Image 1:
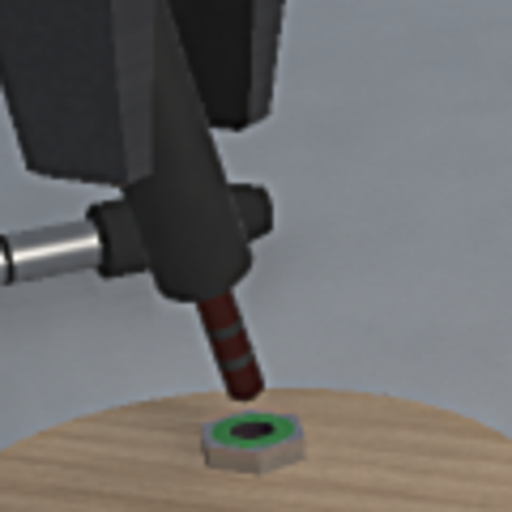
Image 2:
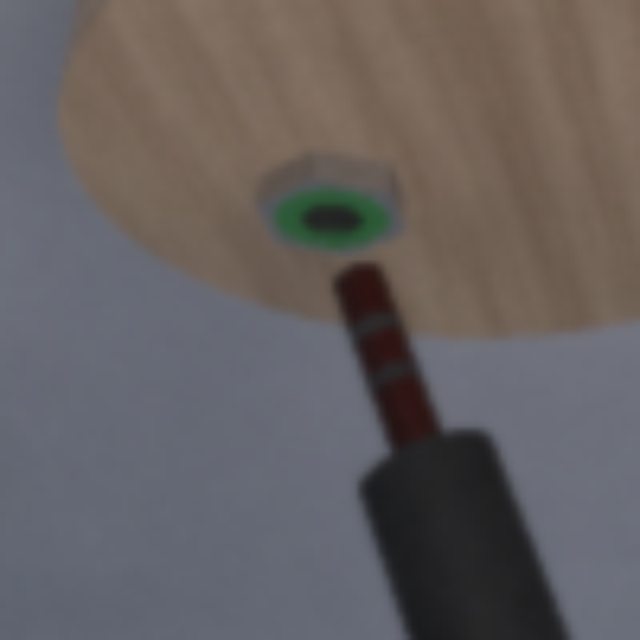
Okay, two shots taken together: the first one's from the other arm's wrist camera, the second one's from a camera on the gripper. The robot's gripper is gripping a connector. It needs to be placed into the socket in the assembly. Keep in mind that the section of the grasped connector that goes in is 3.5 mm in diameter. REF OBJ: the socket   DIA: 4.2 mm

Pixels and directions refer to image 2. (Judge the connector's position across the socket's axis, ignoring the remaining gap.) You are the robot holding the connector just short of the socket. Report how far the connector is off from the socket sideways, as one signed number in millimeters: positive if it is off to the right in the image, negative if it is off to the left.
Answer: +1.7 mm

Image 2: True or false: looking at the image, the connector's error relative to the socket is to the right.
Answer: True

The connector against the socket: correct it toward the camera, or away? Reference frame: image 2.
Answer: away

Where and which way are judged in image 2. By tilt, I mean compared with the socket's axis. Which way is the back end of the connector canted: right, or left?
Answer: It's canted right.

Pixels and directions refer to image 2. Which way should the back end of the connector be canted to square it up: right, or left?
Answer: It should be canted left.

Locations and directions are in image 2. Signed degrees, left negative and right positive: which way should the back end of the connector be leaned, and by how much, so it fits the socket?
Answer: -21°
